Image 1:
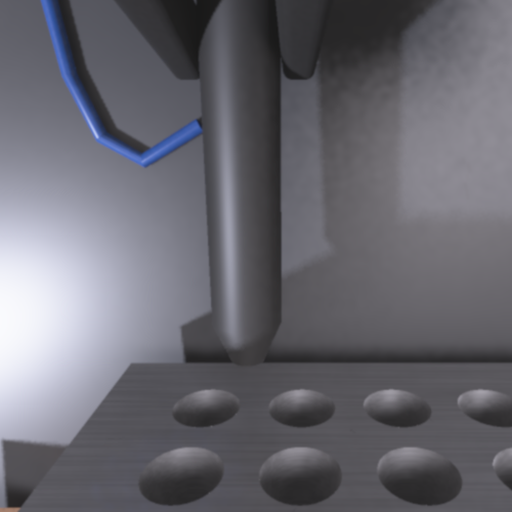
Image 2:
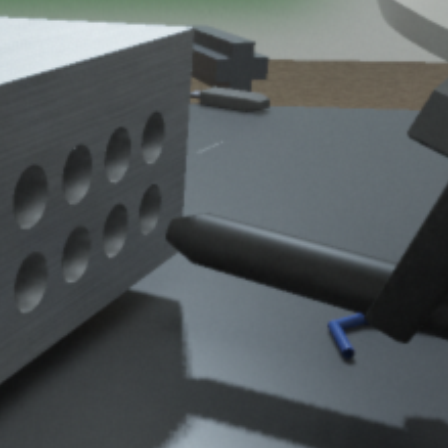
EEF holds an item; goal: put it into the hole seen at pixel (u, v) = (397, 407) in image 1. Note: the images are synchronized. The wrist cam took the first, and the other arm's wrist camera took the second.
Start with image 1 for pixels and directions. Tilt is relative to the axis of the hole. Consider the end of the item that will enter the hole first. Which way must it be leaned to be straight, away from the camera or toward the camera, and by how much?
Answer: Away from the camera, 5°
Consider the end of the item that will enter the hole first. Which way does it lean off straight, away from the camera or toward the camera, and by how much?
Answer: Toward the camera, 5°
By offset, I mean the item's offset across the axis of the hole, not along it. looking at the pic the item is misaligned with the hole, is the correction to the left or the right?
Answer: to the right
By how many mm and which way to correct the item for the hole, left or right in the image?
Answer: 24.7 mm right
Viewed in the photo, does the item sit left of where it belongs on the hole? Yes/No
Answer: Yes
